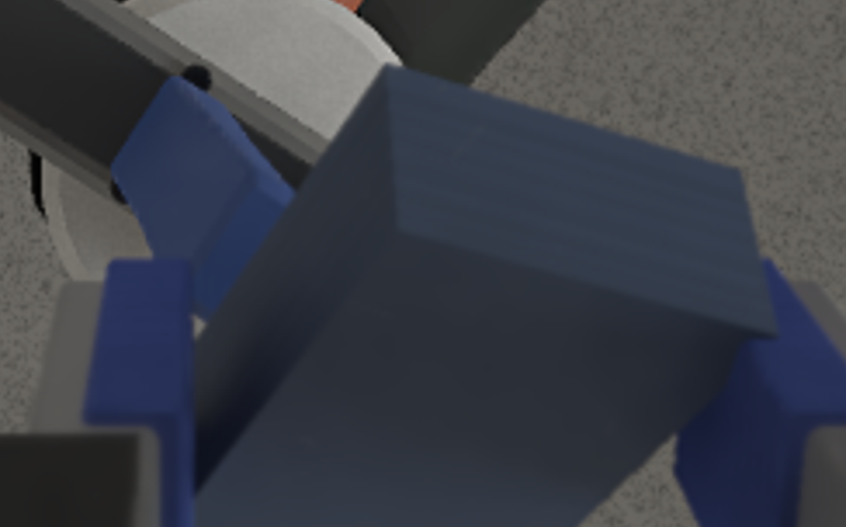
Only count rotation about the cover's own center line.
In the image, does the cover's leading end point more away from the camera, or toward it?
Away

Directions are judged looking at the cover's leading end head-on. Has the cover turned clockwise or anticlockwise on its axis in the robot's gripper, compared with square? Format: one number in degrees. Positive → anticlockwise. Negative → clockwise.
23

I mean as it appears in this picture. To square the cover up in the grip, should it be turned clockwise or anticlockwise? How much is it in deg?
Anticlockwise, 23 degrees

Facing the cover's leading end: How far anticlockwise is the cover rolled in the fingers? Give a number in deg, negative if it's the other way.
23

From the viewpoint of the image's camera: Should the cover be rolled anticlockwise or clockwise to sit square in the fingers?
Anticlockwise
